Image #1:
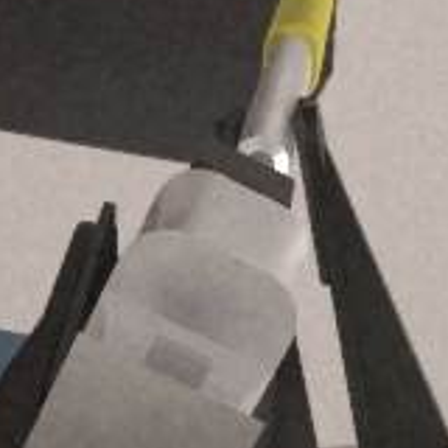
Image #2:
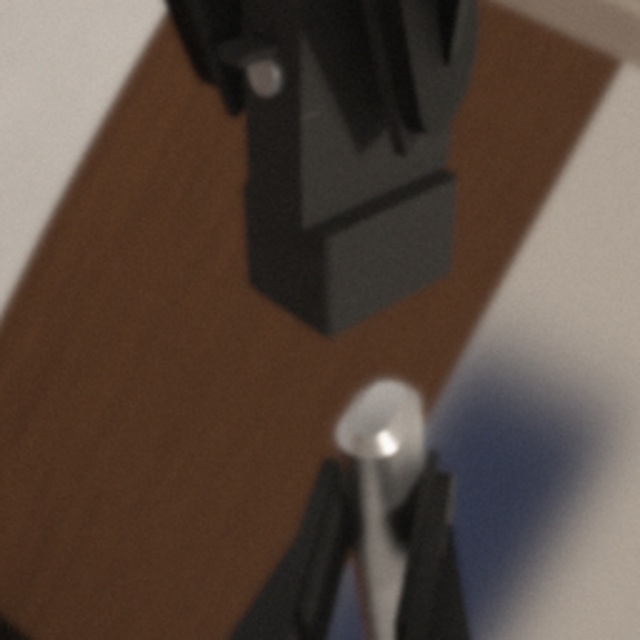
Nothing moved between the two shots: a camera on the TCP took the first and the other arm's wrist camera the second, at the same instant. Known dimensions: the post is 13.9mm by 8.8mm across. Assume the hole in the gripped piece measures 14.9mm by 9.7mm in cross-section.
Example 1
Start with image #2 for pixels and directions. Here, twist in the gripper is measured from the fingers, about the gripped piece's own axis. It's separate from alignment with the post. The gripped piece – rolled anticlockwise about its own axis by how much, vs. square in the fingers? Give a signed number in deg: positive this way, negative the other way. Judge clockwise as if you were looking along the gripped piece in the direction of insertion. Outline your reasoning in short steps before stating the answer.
Across its leading end, its midline runs from (284, 312) to (410, 248)
Square in the fingers, that would run from (310, 324) to (386, 239)
So it's rolled about 21° clockwise
Final answer: -21
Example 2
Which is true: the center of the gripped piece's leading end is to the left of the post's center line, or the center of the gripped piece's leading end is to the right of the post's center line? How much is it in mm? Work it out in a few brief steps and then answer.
Leading end at (350, 279), post at (378, 407)
Gap along the axis ≈ 18.6 mm
Pushed straight on, it lands at (359, 391)
Its miss has a component of 17.4 px to the left
Scale that way ≈ 7.85 px/mm
Offset = 17.4 / 7.85 = 2.2 mm
Final answer: Left, 2.2 mm
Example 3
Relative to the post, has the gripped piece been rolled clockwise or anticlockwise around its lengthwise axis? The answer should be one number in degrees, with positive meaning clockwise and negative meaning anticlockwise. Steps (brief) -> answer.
Across its leading end, its midline runs from (284, 312) to (410, 248)
Matched to the post, that would run from (310, 324) to (386, 239)
So it's rolled about 21° clockwise
Final answer: +21
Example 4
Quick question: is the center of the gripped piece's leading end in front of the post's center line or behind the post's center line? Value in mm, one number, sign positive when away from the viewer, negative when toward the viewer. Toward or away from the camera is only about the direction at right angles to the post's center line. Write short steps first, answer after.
Image #2: leading end at (350, 279), post at (378, 407)
Image #1: leading end at (222, 215), post at (258, 180)
Let g be the gap along the axis, d the offset away from image #2's camera, and s the offset to the right in image #2
s ≈ -2.2 mm
In image #2 it looks 15.1 mm out along the axis: 0.69 g + 0.72 d + 0.01 s = 15.1
In image #1 it looks 6.4 mm out along the axis: 0.4 g - 0.72 d - 0.57 s = 6.4
Solving: g = 18.6 mm, d = 3.2 mm
Final answer: +3.2
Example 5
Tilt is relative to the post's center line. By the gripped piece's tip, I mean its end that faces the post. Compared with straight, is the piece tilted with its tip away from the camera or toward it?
It's tilted with its tip toward the camera.
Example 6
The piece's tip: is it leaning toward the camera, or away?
toward
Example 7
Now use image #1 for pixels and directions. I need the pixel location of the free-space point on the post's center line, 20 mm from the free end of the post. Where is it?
(244, 232)
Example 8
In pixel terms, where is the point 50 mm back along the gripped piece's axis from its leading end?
(169, 354)
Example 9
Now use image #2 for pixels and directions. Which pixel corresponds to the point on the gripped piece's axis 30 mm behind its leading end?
(353, 35)
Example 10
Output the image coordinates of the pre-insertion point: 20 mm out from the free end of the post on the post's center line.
(370, 286)
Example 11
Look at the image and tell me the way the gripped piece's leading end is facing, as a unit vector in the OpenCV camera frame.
[-0.10, 0.84, 0.53]
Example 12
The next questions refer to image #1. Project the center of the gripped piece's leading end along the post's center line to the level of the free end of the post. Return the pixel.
(238, 168)
